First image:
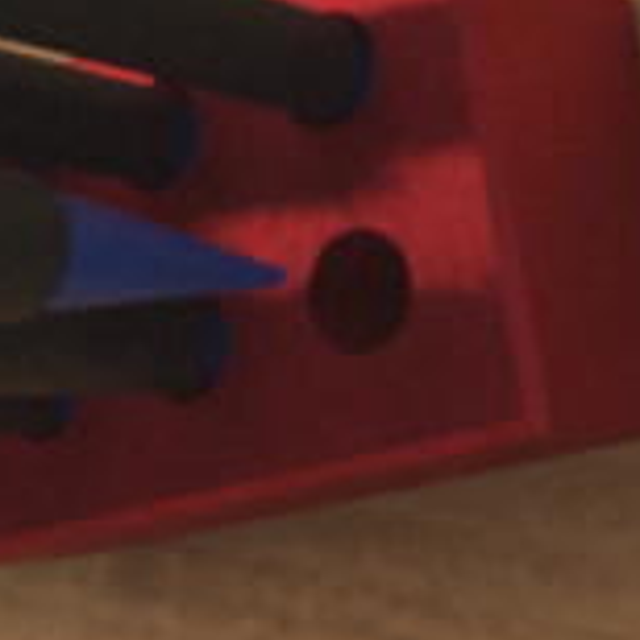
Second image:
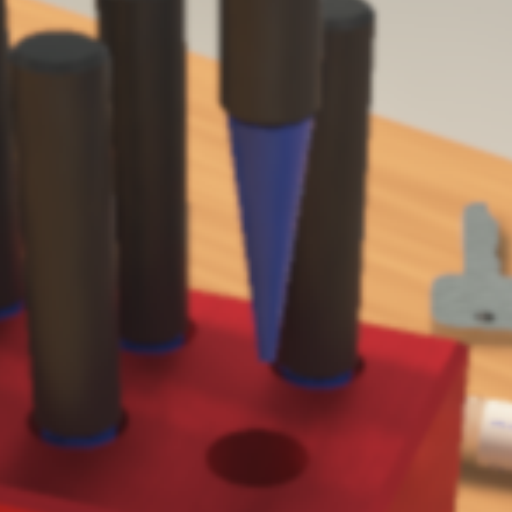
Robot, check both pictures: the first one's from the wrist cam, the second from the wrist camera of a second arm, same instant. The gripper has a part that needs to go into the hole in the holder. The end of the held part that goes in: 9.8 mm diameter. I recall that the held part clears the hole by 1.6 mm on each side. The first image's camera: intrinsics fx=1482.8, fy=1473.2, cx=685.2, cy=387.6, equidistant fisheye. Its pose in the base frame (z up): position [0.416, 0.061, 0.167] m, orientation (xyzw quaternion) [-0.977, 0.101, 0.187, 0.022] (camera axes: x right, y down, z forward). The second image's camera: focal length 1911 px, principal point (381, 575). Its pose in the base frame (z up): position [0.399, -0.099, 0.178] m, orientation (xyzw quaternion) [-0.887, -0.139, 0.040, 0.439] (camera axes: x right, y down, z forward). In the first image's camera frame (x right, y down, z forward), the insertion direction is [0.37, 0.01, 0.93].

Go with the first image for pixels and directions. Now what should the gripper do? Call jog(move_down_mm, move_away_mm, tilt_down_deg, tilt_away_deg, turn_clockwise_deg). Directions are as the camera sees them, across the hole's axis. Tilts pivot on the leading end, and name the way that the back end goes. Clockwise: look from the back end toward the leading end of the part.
jog(0.5, 0.7, 0, 0, 0)
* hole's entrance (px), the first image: (358, 291)
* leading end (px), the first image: (278, 277)
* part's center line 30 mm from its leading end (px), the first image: (46, 250)
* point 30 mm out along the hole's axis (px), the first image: (162, 269)
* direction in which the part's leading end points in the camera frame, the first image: [0.38, 0.01, 0.93]
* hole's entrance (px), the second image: (257, 457)
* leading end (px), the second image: (266, 358)
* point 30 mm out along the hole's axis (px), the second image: (260, 243)
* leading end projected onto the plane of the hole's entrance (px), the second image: (264, 458)
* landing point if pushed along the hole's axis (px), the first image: (364, 286)
